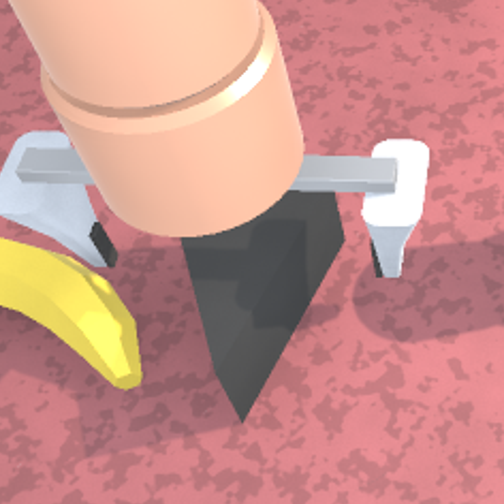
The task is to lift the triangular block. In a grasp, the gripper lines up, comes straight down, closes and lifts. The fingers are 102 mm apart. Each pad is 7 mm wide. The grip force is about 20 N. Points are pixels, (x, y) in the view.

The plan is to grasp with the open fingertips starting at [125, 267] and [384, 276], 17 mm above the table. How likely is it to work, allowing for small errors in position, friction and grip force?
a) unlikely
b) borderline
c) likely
c
